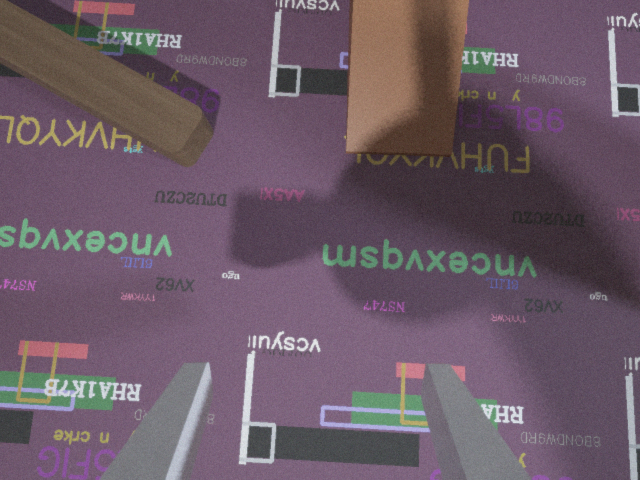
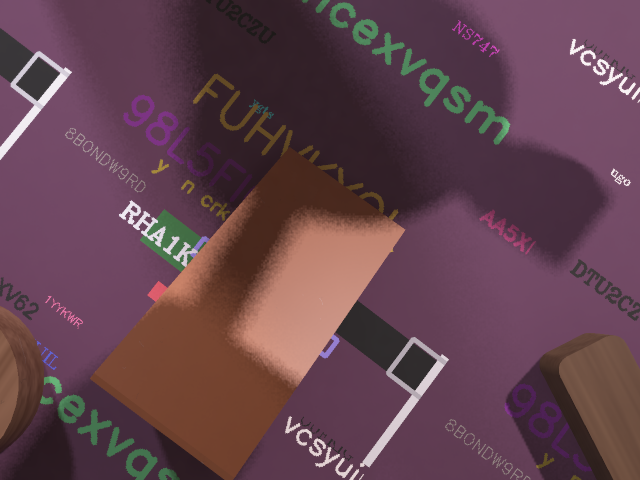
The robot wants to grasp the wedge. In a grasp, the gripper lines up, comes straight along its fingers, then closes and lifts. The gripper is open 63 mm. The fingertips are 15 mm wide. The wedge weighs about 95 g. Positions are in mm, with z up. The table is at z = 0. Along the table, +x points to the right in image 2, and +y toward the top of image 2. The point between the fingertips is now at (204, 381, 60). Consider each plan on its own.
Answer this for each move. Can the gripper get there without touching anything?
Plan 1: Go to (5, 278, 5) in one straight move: No.
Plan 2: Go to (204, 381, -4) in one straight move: No.
